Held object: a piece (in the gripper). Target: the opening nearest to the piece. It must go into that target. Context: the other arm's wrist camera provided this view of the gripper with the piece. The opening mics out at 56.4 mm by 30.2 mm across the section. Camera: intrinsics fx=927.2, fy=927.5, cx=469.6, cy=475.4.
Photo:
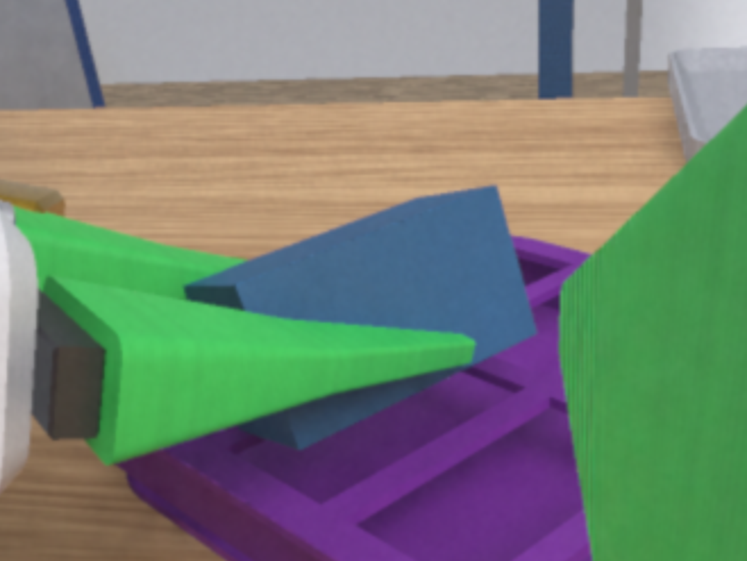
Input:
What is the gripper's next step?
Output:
Tilt the piece's tail end 12° right and 12° closer to the camera, pivoting on its lower end. Roll it 9° counterclockwise, as seen from its tail end. Move the piece 2.2 mm left. Then guide it straight in.
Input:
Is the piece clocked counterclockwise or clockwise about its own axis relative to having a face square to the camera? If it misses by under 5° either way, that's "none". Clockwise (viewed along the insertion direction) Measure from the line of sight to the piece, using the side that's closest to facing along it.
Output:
Counterclockwise
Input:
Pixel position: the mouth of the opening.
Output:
(381, 416)
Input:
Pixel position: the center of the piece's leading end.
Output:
(388, 382)
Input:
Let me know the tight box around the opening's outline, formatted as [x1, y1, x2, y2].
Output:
[224, 349, 526, 504]
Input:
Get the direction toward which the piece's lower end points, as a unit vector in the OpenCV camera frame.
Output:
[0.28, 0.89, 0.37]
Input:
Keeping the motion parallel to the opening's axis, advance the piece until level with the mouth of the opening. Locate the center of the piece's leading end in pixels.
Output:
(392, 416)
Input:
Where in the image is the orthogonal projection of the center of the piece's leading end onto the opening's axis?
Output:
(377, 382)
